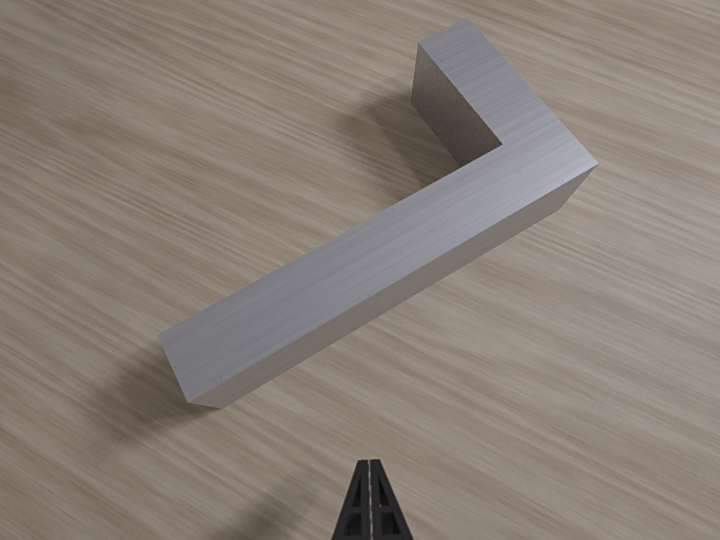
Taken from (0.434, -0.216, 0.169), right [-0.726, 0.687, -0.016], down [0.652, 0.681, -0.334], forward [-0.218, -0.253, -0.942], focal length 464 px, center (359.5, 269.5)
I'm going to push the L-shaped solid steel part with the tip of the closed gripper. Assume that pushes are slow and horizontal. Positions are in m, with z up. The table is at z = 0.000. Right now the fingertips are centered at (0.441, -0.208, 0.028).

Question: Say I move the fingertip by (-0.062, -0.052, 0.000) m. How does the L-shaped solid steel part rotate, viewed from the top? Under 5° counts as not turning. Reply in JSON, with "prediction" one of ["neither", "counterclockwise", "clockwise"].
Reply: {"prediction": "clockwise"}
